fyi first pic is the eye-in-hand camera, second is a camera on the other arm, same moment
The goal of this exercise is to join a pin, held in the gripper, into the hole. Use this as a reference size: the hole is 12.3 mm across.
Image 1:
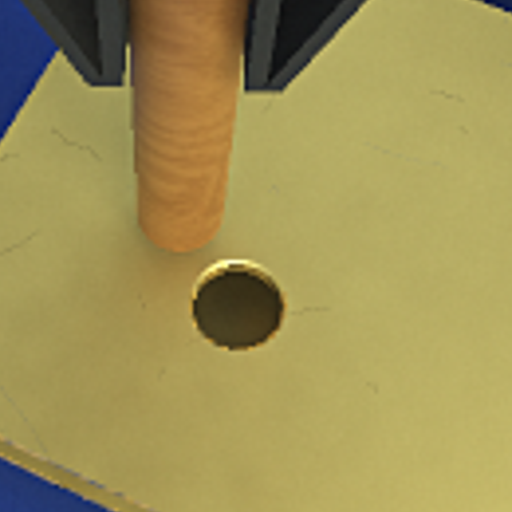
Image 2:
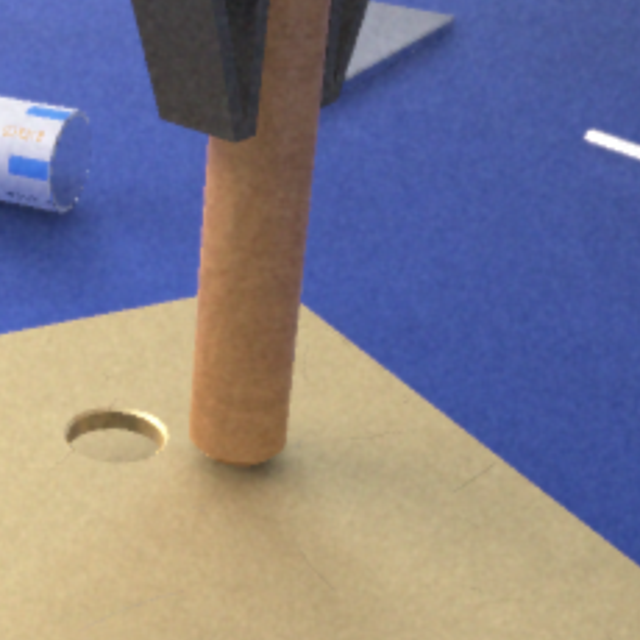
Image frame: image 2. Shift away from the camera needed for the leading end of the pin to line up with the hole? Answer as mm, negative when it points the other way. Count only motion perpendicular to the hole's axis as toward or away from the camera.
1.1
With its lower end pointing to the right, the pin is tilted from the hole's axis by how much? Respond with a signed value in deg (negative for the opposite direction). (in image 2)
0
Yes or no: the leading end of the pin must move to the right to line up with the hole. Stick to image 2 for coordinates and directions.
No
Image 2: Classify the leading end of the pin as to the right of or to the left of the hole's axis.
Right
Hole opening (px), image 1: (238, 304)
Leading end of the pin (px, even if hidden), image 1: (179, 217)
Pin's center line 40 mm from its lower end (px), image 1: (186, 53)
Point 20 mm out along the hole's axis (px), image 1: (250, 244)
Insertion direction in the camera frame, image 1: [0.02, 0.51, 0.86]
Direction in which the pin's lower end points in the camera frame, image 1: [0.02, 0.51, 0.86]
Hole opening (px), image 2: (115, 434)
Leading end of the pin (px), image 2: (236, 446)
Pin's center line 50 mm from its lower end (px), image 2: (268, 65)
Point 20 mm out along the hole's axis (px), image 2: (121, 294)
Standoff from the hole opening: 0.2 mm
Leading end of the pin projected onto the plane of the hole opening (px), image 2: (236, 447)
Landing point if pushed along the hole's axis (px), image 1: (179, 217)
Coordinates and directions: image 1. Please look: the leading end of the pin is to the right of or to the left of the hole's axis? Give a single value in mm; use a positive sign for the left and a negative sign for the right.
9.4
